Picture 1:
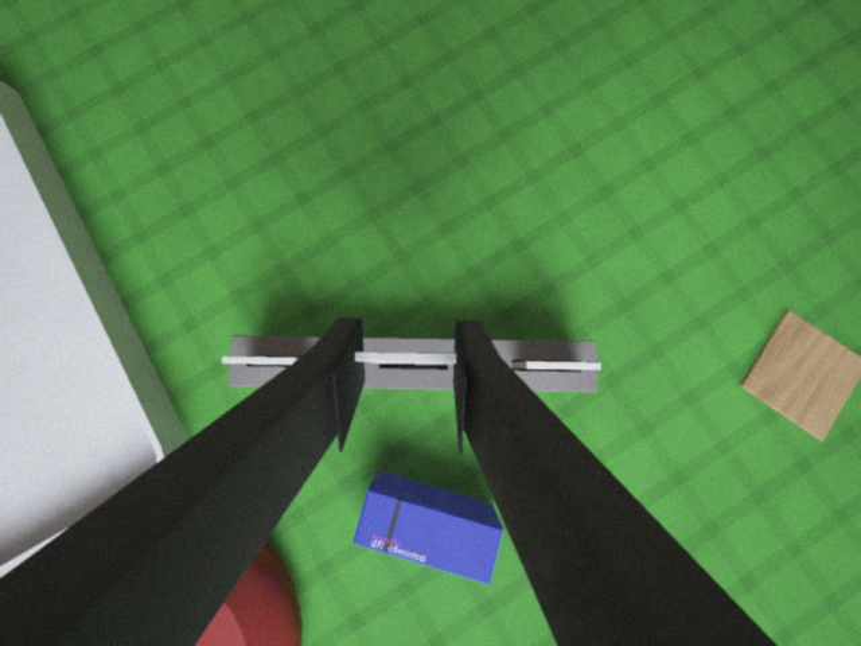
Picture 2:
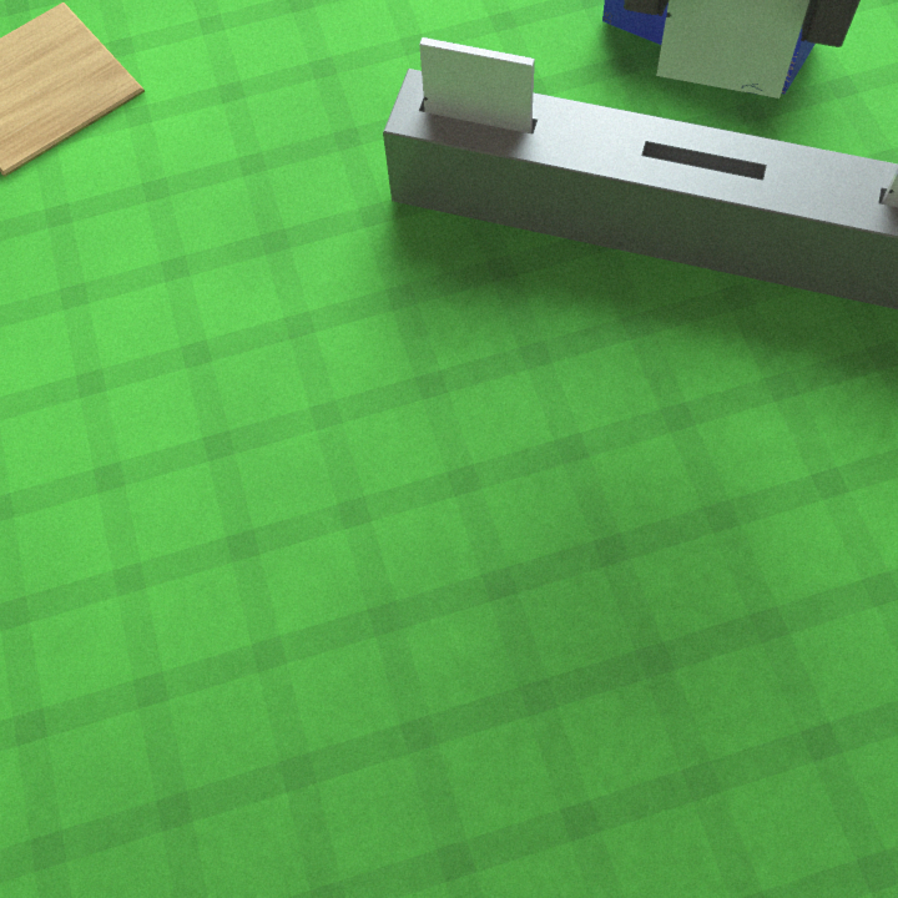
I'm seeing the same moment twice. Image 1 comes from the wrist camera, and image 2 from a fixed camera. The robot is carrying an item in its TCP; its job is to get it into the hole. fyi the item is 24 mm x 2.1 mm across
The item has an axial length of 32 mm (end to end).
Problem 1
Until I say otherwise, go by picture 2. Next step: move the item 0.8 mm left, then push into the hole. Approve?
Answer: No. That move goes the wrong way. Shift the item 0.8 mm right. Then guide it straight in.
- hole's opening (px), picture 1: [413, 363]
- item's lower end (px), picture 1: [412, 360]
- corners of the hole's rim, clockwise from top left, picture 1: [378, 357], [448, 358], [448, 369], [378, 368]
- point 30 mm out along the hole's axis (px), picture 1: [408, 362]
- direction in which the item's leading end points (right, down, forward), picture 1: [0.00, 0.12, 0.99]
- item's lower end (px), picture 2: [718, 83]
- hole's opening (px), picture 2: [703, 160]
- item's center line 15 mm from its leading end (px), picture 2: [731, 25]
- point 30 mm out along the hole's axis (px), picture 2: [729, 58]
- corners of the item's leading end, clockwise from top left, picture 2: [658, 68], [781, 91], [779, 99], [656, 76]
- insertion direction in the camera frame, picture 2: [0.04, 0.43, 0.90]
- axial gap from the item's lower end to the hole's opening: 23.6 mm
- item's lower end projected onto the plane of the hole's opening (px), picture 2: [699, 162]
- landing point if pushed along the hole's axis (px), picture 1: [415, 361]
